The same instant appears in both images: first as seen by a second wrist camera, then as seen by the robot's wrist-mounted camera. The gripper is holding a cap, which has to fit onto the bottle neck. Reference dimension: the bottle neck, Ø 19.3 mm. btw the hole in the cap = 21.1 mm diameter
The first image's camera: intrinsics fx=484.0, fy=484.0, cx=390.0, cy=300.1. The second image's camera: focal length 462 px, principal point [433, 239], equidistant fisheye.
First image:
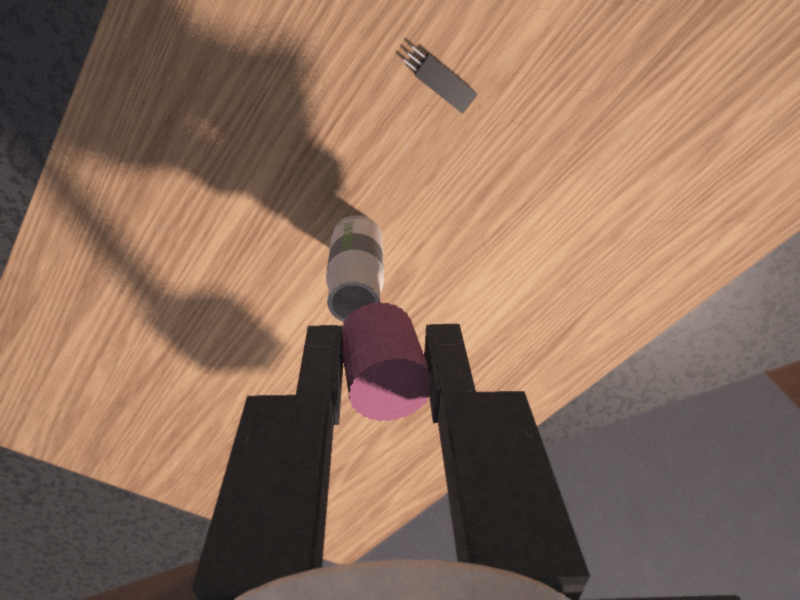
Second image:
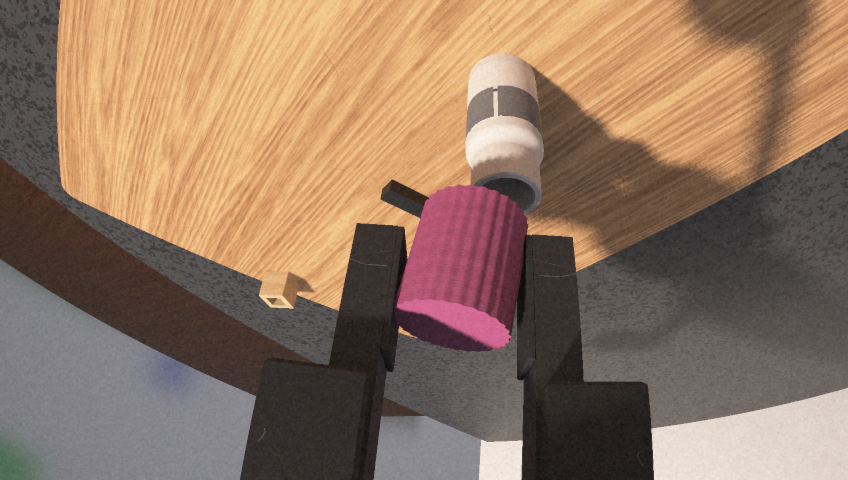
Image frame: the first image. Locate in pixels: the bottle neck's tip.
[353, 303]
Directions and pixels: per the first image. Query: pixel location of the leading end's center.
[376, 332]
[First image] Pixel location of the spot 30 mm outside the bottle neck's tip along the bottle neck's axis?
[350, 358]
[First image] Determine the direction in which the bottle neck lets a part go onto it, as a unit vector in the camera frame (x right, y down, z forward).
[-0.03, -0.57, 0.82]
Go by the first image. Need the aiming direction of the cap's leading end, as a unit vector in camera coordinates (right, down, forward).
[-0.18, -0.55, 0.81]
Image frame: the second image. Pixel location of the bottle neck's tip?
[505, 197]
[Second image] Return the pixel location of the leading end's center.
[475, 219]
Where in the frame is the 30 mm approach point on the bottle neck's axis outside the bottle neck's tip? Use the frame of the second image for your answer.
[506, 298]
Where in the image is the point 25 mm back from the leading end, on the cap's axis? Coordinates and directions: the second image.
[454, 311]
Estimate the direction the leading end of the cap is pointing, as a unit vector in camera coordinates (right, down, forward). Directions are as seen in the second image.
[0.23, -0.81, 0.53]
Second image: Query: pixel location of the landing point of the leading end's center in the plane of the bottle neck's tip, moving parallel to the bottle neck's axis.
[476, 184]
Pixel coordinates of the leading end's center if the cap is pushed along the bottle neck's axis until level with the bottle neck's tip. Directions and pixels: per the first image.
[376, 313]
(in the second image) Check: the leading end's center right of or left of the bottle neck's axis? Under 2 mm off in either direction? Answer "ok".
left
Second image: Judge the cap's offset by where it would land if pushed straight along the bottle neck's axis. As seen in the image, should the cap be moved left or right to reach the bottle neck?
Right
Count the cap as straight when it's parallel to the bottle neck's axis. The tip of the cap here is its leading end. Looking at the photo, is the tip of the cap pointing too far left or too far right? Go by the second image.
It's pointing too far right.
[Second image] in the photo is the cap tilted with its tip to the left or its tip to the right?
right
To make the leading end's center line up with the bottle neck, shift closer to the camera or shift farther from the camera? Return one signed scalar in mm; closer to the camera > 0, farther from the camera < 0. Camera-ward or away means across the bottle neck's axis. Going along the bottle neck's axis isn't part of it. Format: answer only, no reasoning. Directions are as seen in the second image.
-5
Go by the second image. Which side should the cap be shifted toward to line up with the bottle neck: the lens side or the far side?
the far side
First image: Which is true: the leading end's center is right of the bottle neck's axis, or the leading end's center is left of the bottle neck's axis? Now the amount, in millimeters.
right, 8 mm
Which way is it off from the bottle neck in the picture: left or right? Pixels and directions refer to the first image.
Right
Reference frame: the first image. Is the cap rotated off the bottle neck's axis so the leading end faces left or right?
left
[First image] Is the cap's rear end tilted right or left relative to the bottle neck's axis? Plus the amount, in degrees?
right, 9 degrees
